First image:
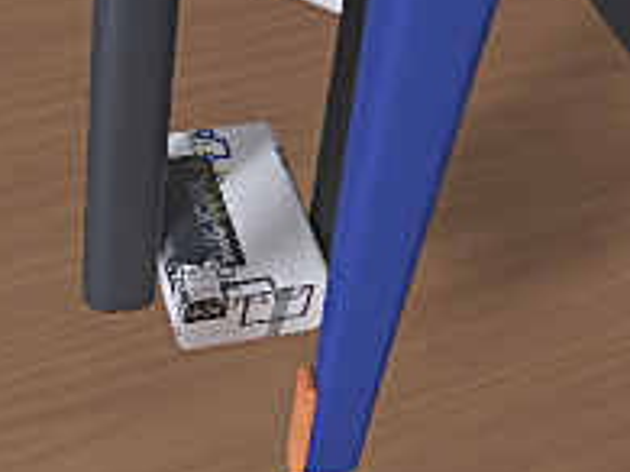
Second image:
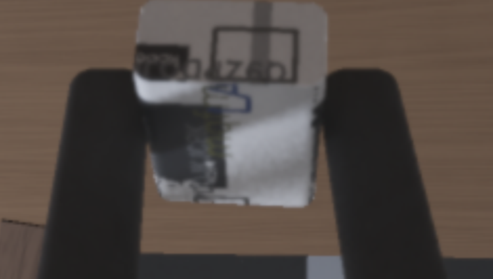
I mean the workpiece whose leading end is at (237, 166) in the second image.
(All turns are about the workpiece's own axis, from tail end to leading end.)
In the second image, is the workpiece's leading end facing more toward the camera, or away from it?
away
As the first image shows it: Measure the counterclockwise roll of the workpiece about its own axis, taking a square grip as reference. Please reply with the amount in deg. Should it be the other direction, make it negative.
4
